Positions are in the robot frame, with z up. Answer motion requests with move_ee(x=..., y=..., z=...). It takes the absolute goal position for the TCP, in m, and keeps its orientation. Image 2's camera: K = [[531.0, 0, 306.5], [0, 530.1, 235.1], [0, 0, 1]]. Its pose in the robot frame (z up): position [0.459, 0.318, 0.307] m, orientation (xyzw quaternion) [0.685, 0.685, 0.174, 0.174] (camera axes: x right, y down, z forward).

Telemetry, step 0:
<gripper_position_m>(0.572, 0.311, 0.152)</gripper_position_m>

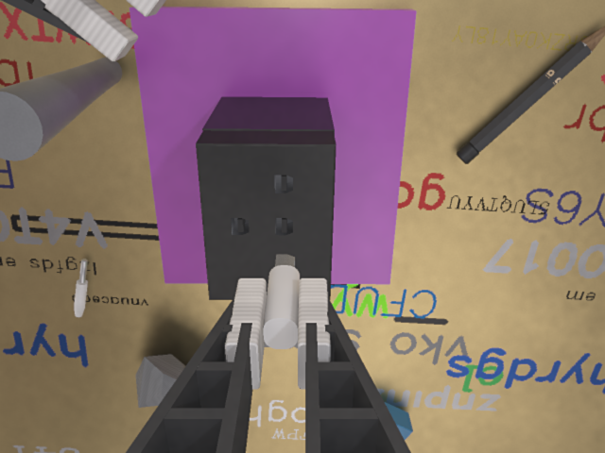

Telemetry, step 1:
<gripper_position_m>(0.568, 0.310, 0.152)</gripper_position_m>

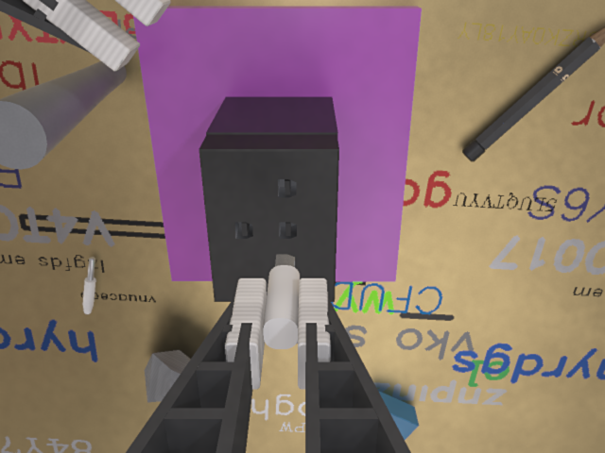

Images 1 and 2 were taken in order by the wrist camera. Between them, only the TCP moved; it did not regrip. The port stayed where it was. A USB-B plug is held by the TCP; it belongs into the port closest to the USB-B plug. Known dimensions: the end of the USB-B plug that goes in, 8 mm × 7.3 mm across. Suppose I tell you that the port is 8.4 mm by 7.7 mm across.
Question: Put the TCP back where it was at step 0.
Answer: move_ee(x=0.572, y=0.311, z=0.152)
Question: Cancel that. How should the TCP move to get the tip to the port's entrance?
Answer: move_ee(x=0.568, y=0.310, z=0.125)
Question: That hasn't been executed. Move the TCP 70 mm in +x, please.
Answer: move_ee(x=0.638, y=0.310, z=0.152)
